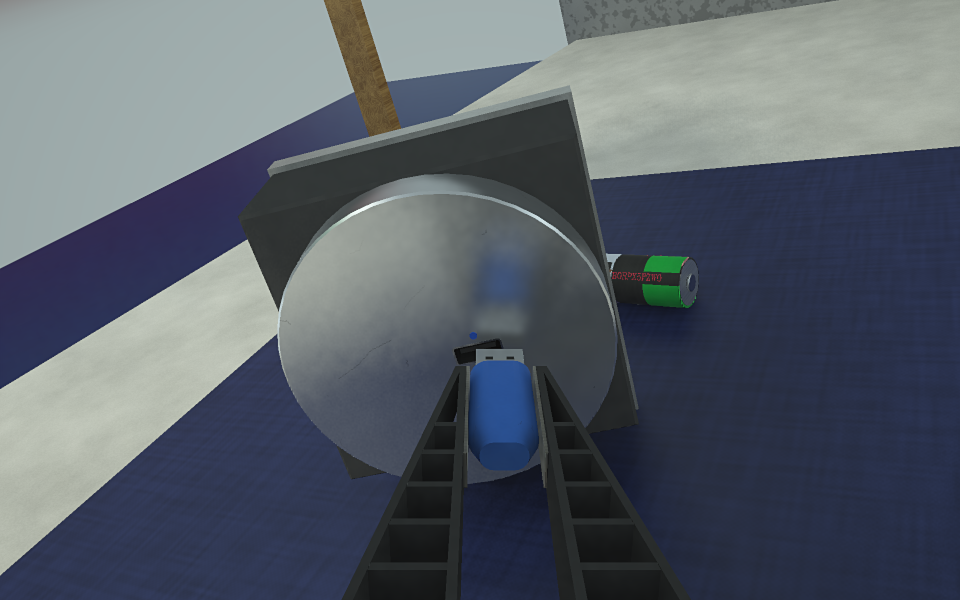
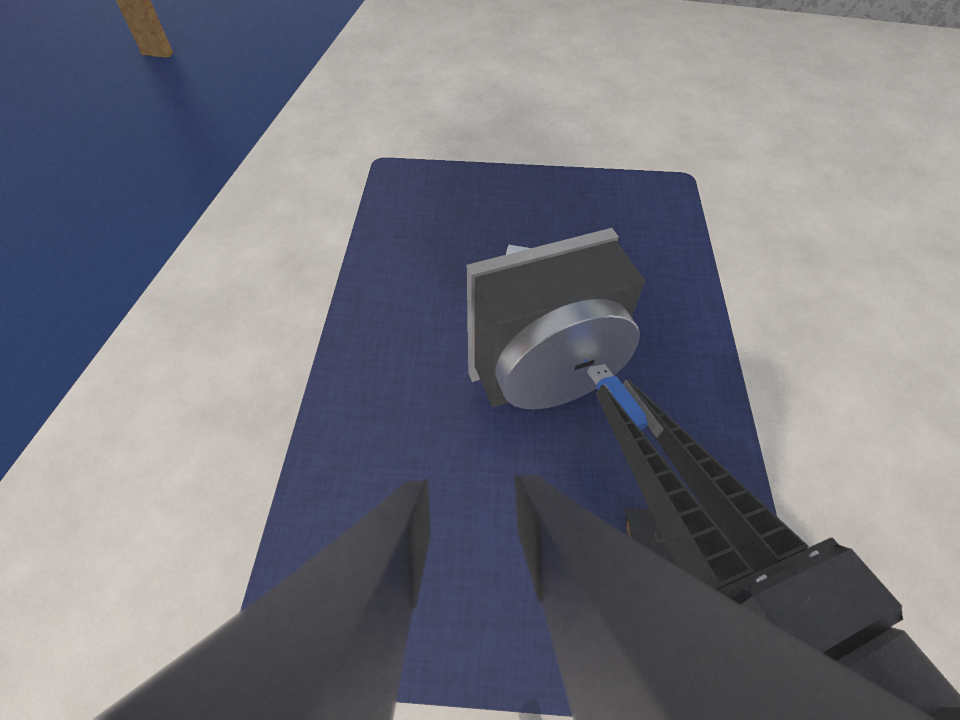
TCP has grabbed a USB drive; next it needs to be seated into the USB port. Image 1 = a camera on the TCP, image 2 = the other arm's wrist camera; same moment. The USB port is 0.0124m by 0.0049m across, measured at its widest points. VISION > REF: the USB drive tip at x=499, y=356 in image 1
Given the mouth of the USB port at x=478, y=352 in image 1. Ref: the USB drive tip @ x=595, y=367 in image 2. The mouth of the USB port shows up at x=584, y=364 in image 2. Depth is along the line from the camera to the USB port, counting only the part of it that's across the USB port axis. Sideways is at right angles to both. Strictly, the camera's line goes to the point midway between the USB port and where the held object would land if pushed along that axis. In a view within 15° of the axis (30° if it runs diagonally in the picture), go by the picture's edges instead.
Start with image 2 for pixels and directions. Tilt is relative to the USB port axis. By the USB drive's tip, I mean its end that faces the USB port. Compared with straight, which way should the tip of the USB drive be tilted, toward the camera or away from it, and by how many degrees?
Toward the camera, 4°

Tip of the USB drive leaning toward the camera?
No

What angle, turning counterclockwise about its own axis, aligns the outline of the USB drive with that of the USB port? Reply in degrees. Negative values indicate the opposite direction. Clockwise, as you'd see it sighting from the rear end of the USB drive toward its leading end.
15

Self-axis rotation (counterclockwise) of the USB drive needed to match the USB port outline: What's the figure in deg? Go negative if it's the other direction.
15

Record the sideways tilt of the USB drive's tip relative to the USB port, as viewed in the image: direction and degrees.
Left, 6°

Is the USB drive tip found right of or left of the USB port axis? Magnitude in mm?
5.1 mm right

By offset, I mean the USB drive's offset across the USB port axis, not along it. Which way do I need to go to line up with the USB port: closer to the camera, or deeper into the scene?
Closer to the camera.

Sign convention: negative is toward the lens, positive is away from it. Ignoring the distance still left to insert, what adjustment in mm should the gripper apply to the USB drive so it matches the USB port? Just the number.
-2.4

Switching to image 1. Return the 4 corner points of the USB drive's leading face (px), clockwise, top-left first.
x=475, y=348, x=522, y=348, x=522, y=364, x=475, y=364

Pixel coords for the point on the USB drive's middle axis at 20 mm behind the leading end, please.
x=501, y=392

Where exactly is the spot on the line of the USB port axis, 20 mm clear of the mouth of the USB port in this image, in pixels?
x=475, y=395

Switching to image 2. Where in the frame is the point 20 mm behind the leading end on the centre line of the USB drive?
x=613, y=391

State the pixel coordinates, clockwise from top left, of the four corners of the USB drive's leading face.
x=589, y=366, x=605, y=363, x=602, y=368, x=586, y=371

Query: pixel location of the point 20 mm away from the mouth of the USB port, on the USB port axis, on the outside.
x=599, y=391

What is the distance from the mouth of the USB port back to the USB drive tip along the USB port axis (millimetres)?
4.3

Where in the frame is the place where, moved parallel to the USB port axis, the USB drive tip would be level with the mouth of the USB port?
x=592, y=362

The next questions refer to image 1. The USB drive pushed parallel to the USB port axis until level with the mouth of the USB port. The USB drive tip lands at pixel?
x=499, y=347
